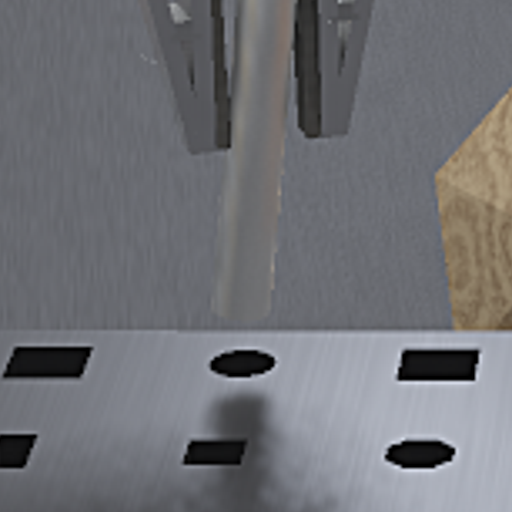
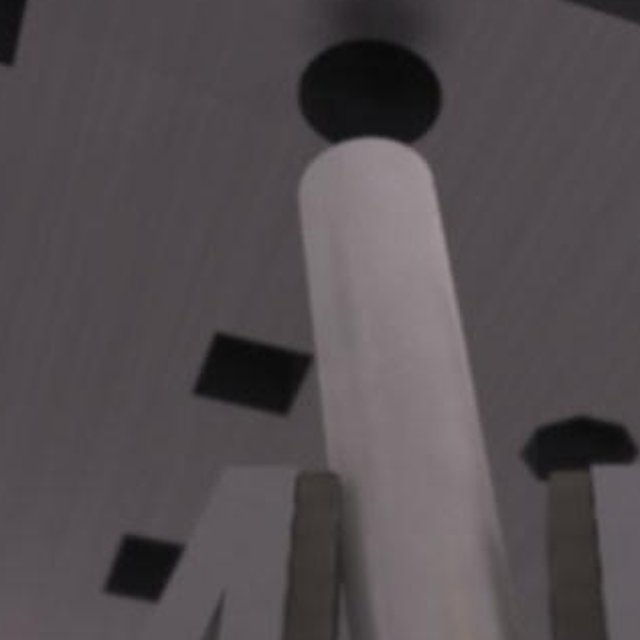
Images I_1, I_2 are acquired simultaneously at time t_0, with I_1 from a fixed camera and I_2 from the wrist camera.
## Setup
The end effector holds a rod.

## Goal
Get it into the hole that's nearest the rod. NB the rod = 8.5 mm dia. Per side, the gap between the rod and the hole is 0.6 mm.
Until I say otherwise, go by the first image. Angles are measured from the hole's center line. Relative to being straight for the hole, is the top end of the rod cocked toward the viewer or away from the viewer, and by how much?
Away from the viewer, 2°
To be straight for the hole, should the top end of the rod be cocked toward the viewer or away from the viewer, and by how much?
Toward the viewer, 2°
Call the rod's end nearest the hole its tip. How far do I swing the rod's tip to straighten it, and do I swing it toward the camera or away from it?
2°, away from the camera
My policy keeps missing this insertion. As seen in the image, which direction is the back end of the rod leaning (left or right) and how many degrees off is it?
Right, 7 degrees
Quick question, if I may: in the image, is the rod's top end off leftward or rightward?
It is off 7° rightward.
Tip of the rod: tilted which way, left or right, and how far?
7° to the left
